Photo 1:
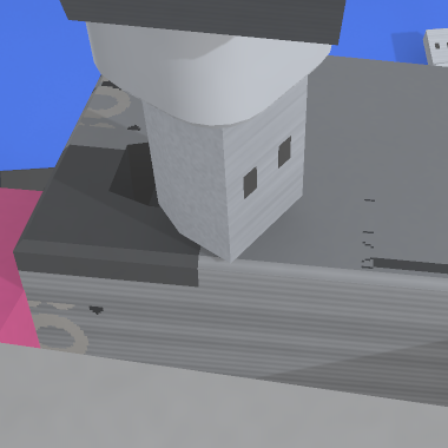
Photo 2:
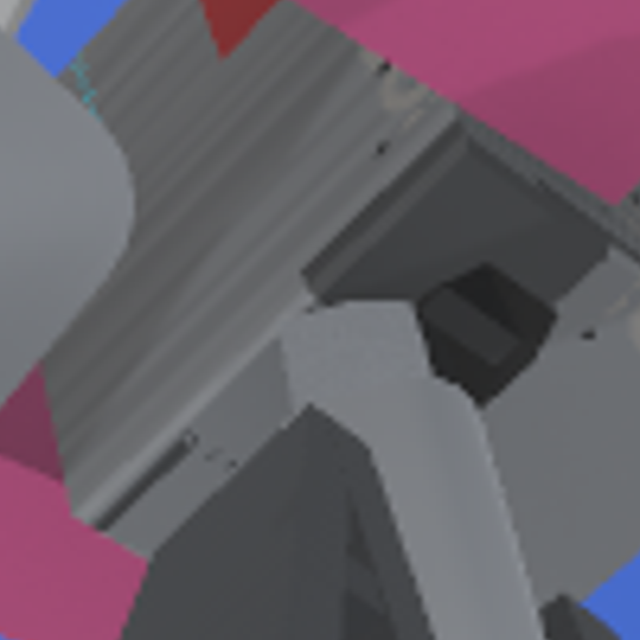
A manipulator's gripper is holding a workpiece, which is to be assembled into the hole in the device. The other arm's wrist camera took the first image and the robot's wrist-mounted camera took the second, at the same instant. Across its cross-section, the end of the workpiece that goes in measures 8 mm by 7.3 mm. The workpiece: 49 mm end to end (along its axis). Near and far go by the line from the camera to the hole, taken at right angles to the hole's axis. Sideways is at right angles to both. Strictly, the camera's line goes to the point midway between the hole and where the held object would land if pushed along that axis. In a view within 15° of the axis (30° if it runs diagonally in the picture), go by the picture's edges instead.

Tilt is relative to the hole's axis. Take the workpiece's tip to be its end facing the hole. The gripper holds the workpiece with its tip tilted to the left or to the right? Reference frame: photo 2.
The tip is tilted to the right.

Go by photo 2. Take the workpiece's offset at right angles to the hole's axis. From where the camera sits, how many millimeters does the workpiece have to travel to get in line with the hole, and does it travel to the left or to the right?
6.4 mm, to the right

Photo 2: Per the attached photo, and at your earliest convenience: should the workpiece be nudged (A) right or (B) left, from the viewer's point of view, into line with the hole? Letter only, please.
A

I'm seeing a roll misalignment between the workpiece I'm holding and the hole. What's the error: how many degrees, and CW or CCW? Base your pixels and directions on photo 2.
31° CW

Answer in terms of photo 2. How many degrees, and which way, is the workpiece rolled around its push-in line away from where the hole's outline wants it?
31° clockwise.

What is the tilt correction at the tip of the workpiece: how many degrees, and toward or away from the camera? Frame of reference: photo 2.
7° toward the camera

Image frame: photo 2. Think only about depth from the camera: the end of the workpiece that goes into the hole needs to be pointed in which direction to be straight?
Toward the camera

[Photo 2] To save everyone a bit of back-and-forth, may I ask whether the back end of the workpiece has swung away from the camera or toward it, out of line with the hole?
Toward
